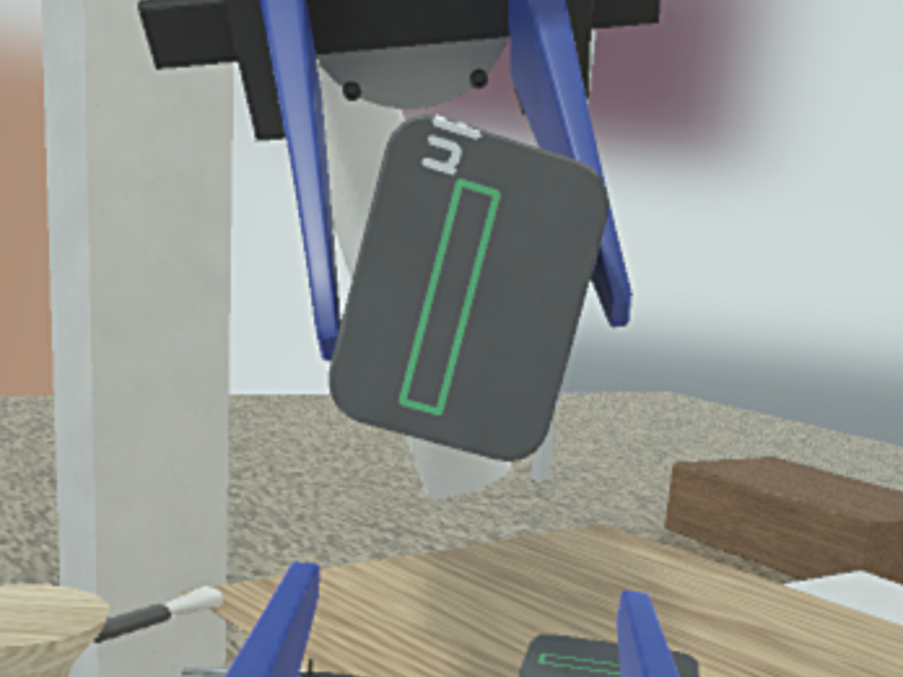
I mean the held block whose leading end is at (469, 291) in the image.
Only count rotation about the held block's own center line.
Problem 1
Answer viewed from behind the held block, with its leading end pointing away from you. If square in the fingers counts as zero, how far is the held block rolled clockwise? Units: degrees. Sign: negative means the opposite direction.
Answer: -23
